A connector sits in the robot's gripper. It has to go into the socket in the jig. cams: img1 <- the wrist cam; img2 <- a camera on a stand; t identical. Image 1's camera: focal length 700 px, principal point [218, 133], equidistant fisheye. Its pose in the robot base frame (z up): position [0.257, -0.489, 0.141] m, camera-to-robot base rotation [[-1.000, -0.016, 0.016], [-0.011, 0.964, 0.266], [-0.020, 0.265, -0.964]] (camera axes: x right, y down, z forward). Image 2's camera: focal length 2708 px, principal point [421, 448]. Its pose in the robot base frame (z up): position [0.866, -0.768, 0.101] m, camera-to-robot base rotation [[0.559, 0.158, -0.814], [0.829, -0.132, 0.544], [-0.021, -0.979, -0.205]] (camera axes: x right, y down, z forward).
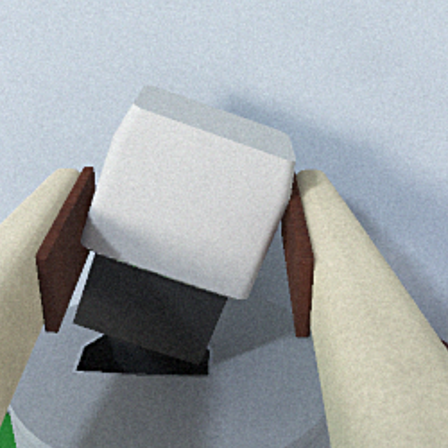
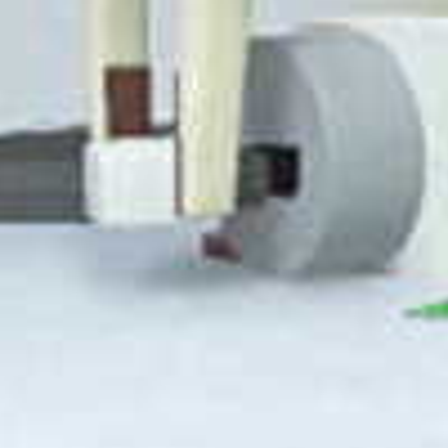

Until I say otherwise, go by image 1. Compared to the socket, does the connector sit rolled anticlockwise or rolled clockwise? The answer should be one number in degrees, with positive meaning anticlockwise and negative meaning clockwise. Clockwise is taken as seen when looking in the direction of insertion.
0

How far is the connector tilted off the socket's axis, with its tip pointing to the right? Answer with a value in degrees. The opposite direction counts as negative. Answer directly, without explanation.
-20

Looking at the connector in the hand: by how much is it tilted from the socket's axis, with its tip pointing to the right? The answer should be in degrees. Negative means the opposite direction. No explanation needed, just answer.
-20

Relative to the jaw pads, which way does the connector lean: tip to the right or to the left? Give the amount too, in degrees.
20° left

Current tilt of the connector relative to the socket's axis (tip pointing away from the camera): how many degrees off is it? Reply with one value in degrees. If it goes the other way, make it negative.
3

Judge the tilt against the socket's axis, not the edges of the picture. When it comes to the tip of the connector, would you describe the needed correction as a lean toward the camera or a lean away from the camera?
Toward
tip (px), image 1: [140, 326]
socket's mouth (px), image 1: [145, 353]
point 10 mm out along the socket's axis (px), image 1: [142, 308]
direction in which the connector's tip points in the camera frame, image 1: [-0.34, 0.91, 0.25]
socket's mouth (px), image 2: [275, 171]
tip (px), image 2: [259, 176]
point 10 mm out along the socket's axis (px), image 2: [242, 174]
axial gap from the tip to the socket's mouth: 6 mm
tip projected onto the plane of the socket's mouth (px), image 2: [277, 175]
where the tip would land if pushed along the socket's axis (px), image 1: [141, 350]

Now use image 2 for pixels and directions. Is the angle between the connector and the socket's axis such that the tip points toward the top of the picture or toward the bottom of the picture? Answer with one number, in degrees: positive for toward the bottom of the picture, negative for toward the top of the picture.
2

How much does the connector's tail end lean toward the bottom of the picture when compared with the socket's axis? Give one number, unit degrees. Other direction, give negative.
-2
